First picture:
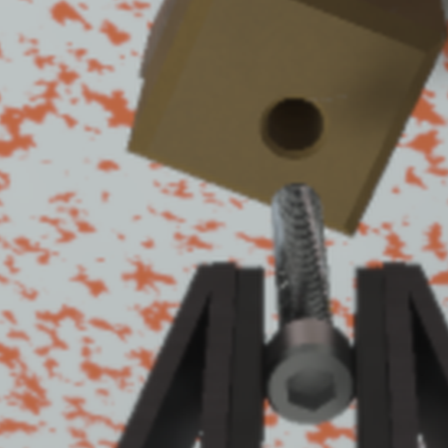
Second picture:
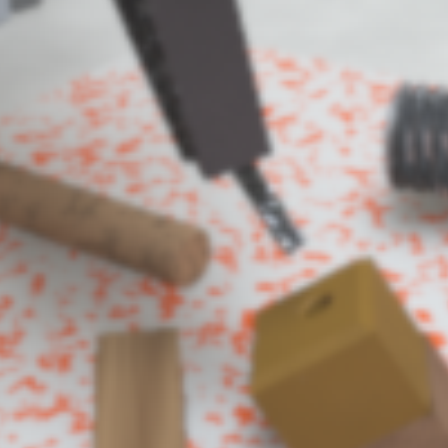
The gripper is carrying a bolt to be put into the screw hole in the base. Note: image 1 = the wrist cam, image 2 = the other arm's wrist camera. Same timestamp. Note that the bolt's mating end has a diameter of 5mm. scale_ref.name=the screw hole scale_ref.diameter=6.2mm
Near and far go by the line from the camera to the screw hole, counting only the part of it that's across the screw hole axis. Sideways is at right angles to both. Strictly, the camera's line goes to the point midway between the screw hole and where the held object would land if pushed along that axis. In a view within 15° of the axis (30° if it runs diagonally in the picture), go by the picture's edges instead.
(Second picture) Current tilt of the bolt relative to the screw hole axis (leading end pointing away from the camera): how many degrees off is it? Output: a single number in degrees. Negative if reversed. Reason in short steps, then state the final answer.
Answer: Leading end at (295, 247)
10 mm back along its center line: (265, 202)
If it were straight, that would be at (265, 204)
The difference has a component of 1.1 px away from the camera
At about 2.1 px/mm, that's 1.1 / 2.1 = 0.5 mm
Its back end leans asin(0.5 / 10) = 3° that way, so its leading end points towards the camera
Answer: -3
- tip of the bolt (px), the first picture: (296, 203)
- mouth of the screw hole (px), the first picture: (294, 127)
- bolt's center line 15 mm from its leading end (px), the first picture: (303, 290)
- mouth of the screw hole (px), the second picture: (316, 304)
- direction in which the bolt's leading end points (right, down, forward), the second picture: [0.46, 0.79, 0.41]
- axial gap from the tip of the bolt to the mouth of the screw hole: 11.1 mm
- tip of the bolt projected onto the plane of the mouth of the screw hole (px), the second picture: (328, 294)
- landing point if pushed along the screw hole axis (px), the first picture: (296, 151)
